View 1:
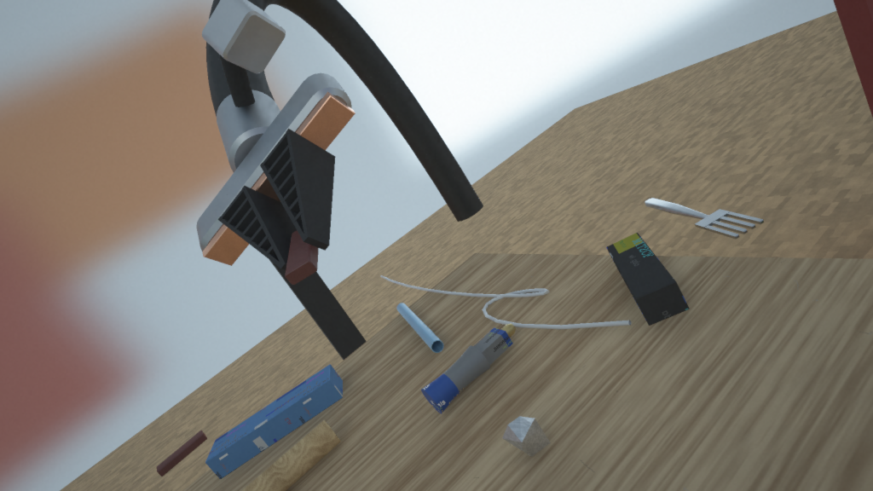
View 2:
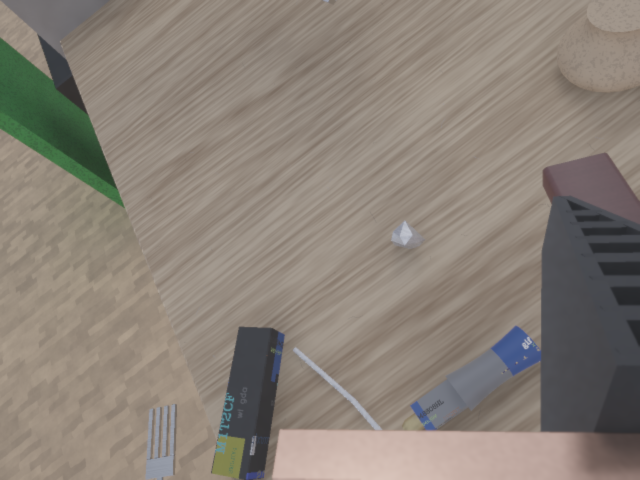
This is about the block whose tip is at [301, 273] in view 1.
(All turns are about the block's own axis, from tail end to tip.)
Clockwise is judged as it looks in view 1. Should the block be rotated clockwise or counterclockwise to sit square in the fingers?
Counterclockwise
